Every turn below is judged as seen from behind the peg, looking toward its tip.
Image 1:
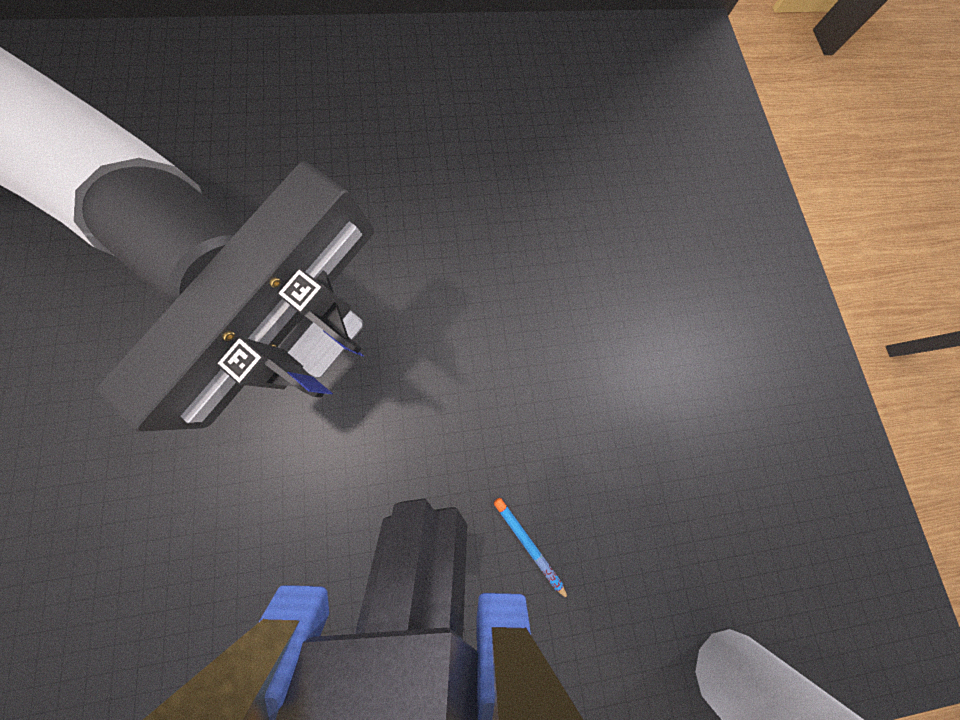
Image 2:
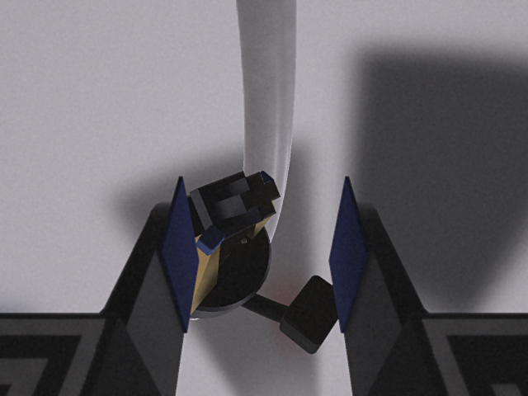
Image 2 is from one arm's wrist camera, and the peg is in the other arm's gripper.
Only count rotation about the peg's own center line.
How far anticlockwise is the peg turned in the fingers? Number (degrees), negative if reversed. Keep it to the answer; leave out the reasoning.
20.5
